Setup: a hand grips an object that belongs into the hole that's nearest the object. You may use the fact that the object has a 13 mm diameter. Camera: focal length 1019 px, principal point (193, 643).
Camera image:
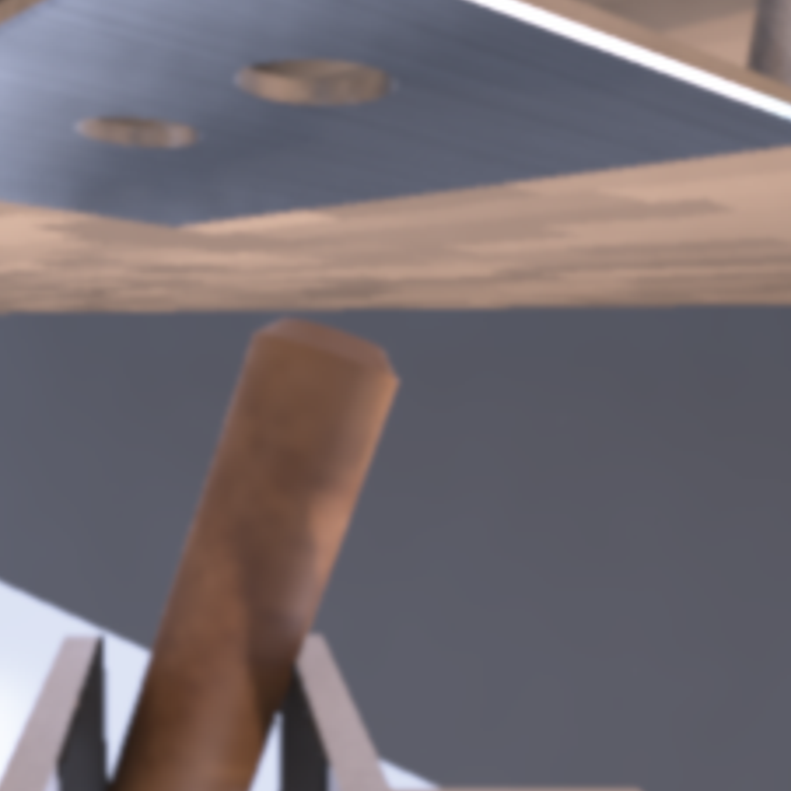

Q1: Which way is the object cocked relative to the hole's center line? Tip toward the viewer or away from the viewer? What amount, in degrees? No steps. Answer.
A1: 4 degrees away
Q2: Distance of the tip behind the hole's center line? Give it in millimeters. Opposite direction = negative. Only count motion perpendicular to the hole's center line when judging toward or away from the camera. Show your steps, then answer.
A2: Tip at (333, 335), hole at (315, 83)
Gap along the axis ≈ 19.6 mm
Pushed straight in, it lands at (356, 80)
Its miss has a component of 5.2 px toward the viewer
Scale that way ≈ 3.39 px/mm
Offset = 5.2 / 3.39 = 1.5 mm
So: -1.5
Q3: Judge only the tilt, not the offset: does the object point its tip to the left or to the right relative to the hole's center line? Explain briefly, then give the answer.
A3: Tip at (333, 335)
30 mm back along its center line: (222, 661)
If it were straight, that would be at (302, 671)
The difference has a component of 80.2 px to the left
At about 10.89 px/mm, that's 80.2 / 10.89 = 7.4 mm
Its back end leans asin(7.4 / 30) = 14° that way, so its tip points to the right
So: Right
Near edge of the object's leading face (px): (335, 329)
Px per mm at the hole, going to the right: 12.3
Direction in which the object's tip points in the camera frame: [0.31, -0.93, -0.21]
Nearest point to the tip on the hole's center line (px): (294, 333)
